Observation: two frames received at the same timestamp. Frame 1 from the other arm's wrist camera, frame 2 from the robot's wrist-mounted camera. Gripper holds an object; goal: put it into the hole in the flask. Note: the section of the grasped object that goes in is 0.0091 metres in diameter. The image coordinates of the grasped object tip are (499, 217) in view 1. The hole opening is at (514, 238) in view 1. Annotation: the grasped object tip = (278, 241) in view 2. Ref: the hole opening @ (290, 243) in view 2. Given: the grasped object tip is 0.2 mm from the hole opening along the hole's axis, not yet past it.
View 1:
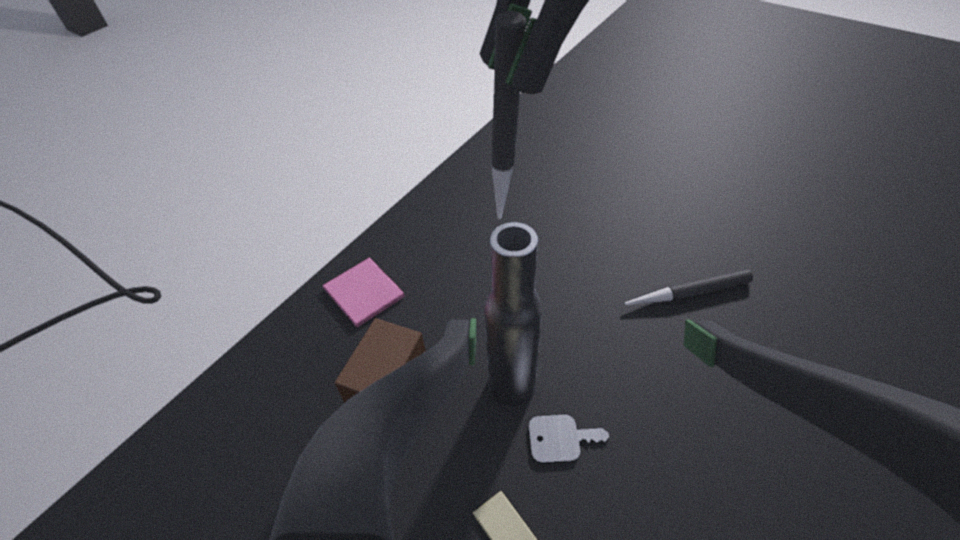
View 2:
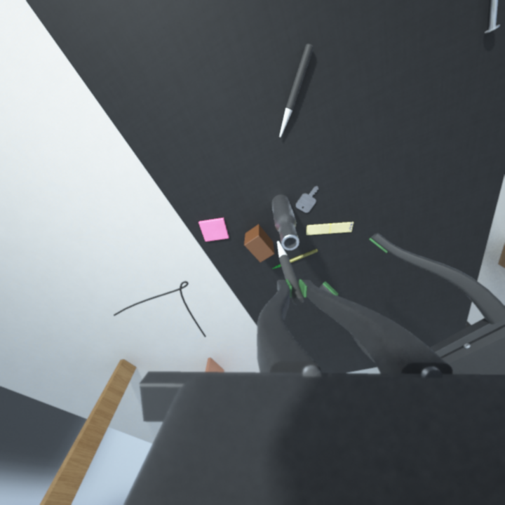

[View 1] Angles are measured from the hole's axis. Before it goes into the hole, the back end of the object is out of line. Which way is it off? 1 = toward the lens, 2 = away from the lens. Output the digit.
1
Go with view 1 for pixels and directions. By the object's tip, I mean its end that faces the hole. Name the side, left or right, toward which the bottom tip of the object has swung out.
left
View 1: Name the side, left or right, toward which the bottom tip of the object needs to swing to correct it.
right
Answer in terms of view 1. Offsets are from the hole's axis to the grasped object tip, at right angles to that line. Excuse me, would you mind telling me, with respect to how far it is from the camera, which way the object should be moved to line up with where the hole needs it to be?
Nearer the camera
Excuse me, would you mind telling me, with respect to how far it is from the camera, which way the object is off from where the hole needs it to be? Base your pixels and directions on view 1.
Too far from the camera
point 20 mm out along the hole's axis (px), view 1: (514, 205)
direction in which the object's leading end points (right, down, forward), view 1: [-0.01, 0.58, 0.81]
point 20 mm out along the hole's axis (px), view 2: (292, 252)
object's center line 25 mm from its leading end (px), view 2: (282, 253)
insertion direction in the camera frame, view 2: [0.01, -0.59, 0.81]
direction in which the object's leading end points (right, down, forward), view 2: [-0.09, -0.59, 0.81]
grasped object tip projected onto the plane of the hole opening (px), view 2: (278, 241)
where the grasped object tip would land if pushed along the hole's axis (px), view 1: (499, 217)
